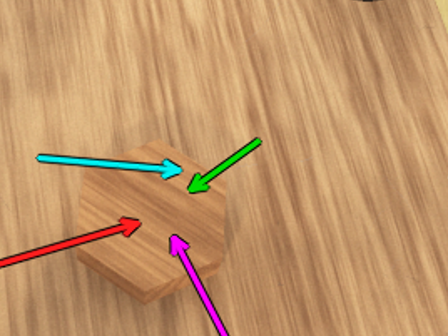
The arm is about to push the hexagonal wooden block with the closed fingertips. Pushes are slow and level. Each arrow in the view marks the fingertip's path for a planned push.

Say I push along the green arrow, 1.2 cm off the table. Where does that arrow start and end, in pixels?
From (258, 141) to (191, 189)

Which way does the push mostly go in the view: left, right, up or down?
left

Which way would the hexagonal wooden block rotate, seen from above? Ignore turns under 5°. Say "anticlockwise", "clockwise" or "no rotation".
no rotation
